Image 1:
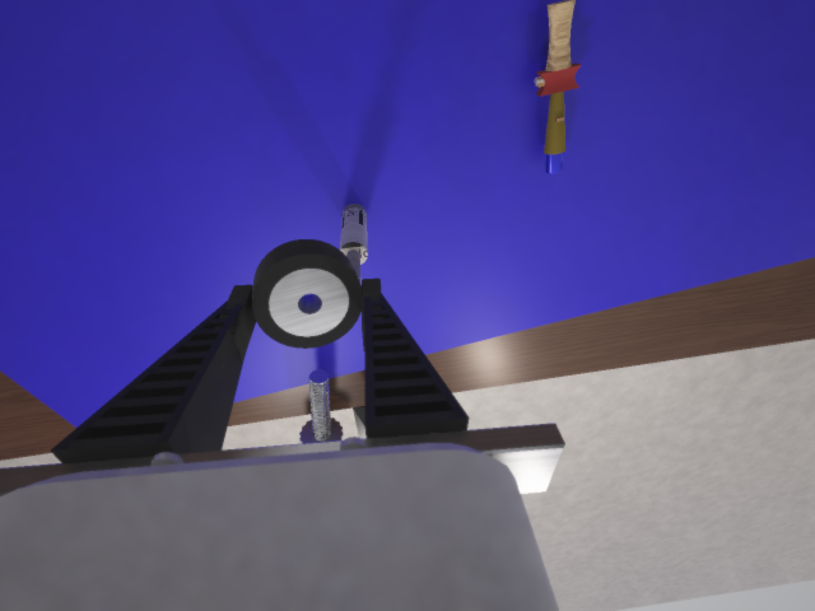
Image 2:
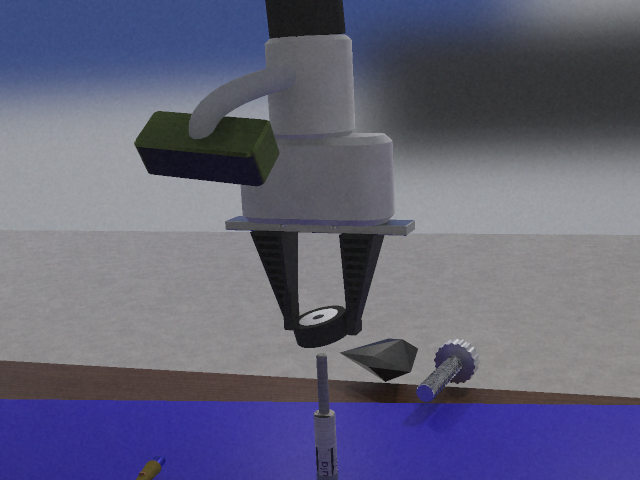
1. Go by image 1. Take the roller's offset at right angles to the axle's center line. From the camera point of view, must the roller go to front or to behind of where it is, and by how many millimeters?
To behind, 23.5 mm
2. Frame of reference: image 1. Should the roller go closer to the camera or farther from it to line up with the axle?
Farther
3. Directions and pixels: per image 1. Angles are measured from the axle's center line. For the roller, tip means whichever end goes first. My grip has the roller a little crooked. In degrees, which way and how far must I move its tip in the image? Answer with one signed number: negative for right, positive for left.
-10.2°
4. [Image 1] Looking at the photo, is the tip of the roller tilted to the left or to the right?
To the left.
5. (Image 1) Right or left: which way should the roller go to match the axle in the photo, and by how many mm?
Right, 18.4 mm
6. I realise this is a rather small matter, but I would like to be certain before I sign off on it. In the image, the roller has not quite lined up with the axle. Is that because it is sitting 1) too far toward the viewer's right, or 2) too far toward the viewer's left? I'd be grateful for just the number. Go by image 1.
2
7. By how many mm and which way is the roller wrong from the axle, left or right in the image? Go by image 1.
18.4 mm left
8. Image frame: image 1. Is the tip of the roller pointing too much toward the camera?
No
